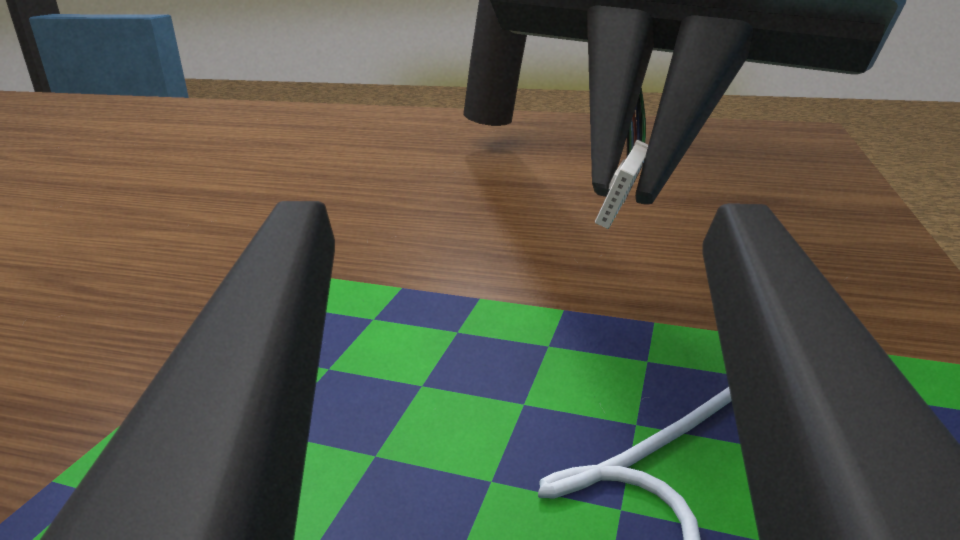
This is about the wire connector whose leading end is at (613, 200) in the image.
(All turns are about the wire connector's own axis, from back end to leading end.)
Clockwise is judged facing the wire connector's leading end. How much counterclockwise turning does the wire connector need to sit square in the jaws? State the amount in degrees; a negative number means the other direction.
16
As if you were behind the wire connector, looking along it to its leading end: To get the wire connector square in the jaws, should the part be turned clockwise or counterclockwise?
Clockwise
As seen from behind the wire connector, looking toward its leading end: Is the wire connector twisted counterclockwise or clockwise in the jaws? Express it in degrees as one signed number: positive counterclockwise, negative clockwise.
16
